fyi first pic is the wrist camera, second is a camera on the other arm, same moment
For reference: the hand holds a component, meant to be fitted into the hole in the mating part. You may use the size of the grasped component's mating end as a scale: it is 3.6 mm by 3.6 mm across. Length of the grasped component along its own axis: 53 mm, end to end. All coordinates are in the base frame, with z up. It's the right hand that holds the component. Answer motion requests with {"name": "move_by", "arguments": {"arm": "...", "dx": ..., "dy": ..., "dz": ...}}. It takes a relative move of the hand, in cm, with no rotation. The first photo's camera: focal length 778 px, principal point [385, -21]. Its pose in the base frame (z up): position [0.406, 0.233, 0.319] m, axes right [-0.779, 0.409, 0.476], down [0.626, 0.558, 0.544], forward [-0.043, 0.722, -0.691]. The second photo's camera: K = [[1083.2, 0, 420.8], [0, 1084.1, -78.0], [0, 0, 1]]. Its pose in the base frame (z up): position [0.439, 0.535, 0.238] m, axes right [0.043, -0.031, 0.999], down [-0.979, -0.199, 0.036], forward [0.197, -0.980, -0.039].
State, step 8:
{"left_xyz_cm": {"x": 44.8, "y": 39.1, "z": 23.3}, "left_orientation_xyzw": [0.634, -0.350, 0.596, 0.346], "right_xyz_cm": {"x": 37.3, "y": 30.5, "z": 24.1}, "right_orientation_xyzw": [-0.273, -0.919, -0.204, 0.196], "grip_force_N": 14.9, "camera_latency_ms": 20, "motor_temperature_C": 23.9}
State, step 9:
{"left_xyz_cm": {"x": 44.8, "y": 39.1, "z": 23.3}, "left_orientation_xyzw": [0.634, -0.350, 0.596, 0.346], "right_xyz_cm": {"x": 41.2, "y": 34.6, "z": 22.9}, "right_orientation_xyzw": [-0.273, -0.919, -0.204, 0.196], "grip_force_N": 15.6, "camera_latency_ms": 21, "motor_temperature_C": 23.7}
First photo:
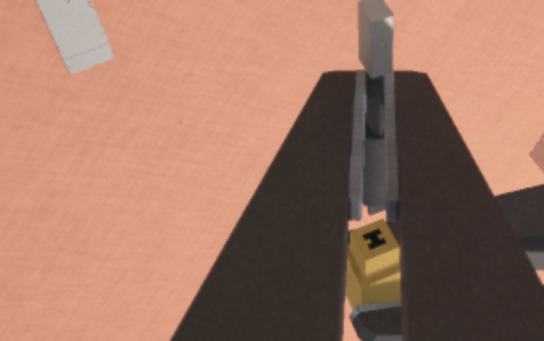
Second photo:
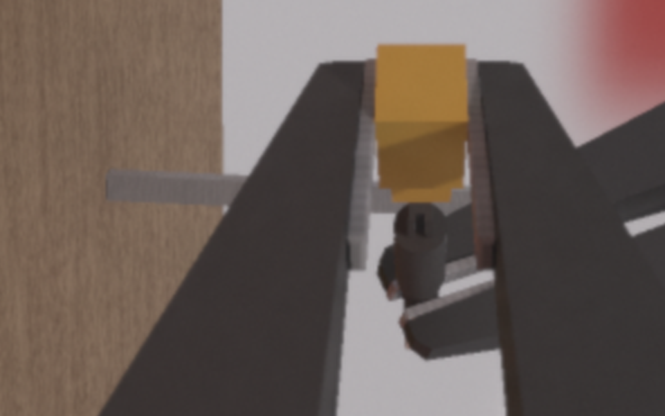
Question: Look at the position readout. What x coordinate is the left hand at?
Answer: 44.8 cm
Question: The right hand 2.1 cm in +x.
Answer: {"name": "move_by", "arguments": {"arm": "right", "dx": 2.1, "dy": 0.0, "dz": 0.0}}
